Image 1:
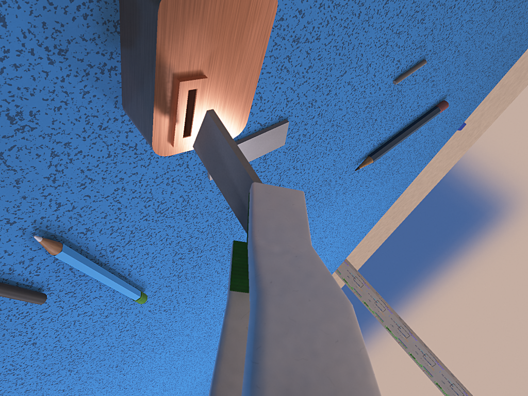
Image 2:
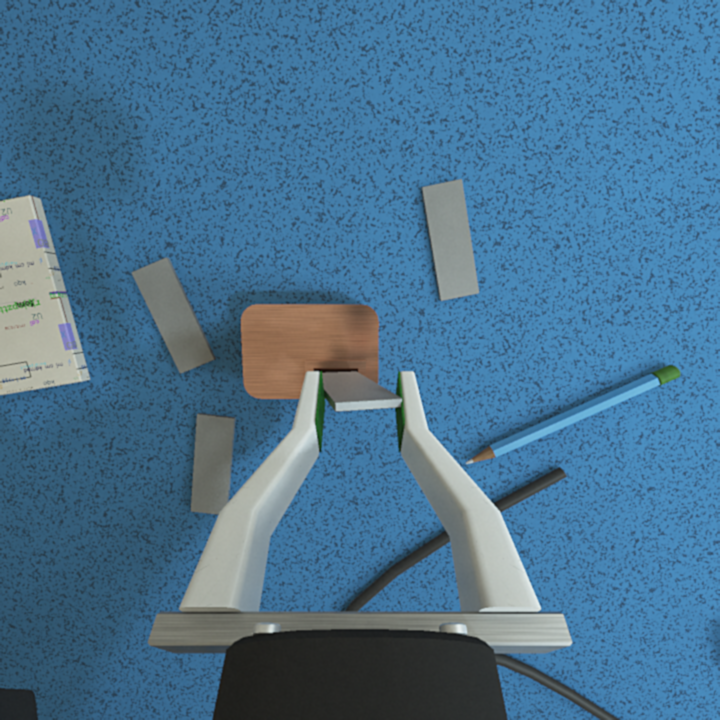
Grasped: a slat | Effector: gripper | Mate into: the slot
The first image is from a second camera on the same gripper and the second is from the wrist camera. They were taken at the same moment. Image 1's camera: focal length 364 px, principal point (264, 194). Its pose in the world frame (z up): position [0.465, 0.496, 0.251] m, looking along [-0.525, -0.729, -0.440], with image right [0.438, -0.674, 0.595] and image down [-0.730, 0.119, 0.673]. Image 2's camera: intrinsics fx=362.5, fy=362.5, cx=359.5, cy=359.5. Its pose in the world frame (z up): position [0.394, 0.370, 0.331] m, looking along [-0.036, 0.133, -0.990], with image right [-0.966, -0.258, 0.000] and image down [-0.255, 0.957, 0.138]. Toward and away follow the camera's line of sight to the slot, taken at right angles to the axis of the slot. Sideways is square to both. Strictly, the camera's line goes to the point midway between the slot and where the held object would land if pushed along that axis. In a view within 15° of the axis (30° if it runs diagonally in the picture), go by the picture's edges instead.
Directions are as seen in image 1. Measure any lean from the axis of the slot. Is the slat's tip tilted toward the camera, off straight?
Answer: Yes.
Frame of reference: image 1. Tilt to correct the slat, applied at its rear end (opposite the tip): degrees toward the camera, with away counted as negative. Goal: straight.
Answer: 12.1°
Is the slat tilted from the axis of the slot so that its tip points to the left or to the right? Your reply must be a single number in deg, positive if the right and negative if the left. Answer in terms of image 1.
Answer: 7.7
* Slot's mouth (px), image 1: (189, 114)
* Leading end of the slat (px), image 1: (202, 128)
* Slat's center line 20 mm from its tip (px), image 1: (227, 168)
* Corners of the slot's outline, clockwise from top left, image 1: (189, 90), (196, 89), (190, 135), (183, 137)
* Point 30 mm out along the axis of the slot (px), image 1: (230, 161)
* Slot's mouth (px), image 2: (335, 372)
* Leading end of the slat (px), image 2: (334, 375)
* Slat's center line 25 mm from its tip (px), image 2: (344, 384)
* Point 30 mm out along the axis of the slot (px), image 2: (331, 383)
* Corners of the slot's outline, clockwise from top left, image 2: (313, 368), (357, 368), (357, 375), (313, 375)
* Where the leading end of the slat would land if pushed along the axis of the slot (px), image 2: (335, 372)
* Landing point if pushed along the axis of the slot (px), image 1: (189, 114)
